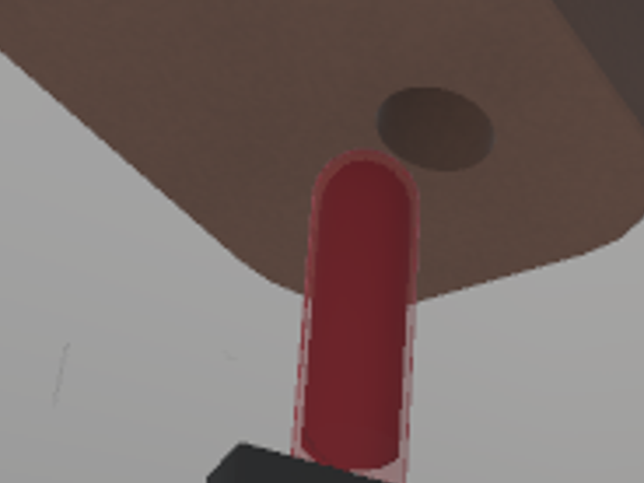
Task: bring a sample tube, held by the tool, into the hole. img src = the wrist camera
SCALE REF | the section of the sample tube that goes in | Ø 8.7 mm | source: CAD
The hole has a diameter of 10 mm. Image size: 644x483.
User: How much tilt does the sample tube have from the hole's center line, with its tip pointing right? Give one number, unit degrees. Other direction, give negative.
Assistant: -5

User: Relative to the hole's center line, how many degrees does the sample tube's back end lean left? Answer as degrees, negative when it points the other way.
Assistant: -5

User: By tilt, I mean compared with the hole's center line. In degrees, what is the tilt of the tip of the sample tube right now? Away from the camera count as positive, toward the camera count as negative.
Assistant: -2°

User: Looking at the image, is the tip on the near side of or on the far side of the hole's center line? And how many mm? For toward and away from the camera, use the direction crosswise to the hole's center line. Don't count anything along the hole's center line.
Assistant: 0 mm

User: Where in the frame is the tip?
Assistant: x=369, y=161

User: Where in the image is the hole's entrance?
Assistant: x=435, y=130

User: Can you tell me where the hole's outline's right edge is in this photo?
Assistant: x=494, y=144

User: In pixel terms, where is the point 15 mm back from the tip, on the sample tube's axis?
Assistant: x=358, y=319

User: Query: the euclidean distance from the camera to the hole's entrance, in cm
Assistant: 13.7 cm

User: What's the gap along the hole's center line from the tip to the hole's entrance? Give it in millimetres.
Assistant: 5 mm

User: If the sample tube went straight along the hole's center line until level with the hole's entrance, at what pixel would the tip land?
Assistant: x=377, y=115

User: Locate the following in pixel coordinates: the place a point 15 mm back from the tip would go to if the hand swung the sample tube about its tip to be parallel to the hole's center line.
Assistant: x=341, y=313

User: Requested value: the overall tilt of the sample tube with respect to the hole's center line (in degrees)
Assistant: 6
